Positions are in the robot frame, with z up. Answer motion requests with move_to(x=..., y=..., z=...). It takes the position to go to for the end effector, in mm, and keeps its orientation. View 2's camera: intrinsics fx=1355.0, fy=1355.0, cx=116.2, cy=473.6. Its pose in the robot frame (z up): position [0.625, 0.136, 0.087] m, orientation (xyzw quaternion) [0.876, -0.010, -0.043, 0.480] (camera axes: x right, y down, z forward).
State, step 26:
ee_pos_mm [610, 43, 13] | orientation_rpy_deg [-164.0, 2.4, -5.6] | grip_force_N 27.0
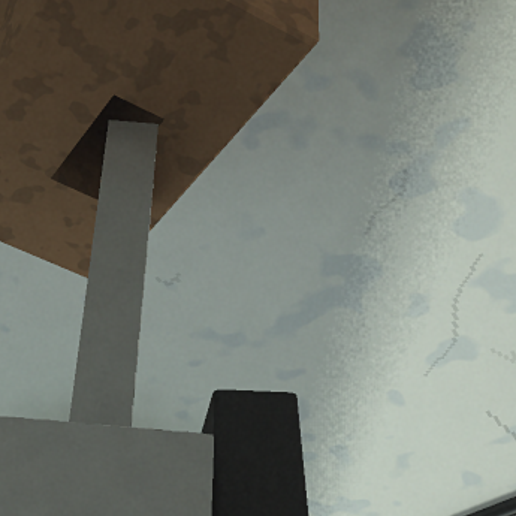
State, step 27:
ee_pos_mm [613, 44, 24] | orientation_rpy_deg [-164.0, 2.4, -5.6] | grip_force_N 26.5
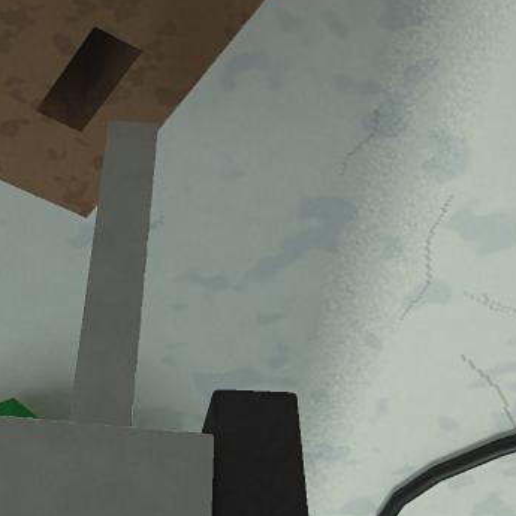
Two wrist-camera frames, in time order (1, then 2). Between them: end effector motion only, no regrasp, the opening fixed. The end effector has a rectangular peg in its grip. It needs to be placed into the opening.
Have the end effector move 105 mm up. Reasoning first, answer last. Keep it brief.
Now at [613, 44, 24]
Move by [0, 0, 105]
x: 613 + 0 = 613
y: 44 + 0 = 44
z: 24 + 105 = 129
Answer: move_to(x=613, y=44, z=129)
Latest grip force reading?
26.5 N
